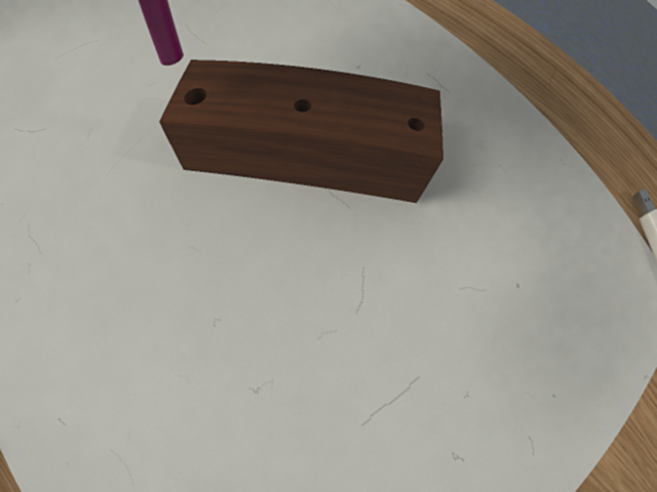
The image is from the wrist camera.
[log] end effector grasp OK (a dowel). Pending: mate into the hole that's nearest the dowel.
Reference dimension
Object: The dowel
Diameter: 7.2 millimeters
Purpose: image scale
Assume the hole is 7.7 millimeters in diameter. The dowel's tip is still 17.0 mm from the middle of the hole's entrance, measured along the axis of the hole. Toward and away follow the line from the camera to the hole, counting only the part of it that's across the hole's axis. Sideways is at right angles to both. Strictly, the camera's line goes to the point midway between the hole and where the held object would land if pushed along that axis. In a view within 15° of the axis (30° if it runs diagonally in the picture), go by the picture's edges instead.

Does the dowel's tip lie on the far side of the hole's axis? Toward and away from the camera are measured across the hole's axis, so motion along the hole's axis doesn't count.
yes

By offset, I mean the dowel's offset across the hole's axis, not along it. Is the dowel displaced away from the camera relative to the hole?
Yes

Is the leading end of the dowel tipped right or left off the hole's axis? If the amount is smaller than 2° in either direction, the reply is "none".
none

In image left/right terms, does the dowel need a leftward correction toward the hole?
No

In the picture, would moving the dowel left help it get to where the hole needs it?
No
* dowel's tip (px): [171, 57]
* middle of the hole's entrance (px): [195, 96]
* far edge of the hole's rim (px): [192, 89]
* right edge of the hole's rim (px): [206, 92]
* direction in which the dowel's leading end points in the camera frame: [-0.06, 0.35, 0.94]
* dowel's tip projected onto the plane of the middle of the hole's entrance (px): [185, 96]
